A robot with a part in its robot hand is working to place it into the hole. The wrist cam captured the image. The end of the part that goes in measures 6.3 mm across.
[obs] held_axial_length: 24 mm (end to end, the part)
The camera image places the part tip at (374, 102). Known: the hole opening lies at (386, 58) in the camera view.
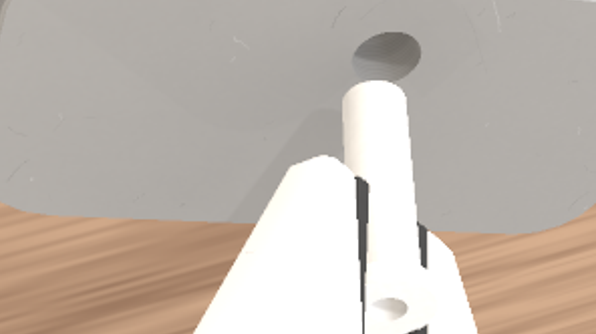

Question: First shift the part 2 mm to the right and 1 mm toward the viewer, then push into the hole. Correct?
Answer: No. Tilt the part's rear end 8.9 degrees to the right, pivoting on its leading end. Then make that move, and guide it straight in.
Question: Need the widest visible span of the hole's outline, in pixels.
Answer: 71 px
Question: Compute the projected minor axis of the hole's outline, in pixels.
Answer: 49 px
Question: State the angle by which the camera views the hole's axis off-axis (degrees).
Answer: 45.9 degrees
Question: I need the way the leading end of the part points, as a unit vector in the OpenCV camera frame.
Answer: [-0.11, -0.63, 0.77]
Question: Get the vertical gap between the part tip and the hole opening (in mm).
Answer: 4 mm
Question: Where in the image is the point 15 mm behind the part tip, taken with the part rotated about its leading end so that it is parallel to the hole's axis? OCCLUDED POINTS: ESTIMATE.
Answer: (407, 220)
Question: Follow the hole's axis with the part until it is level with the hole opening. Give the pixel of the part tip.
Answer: (366, 75)
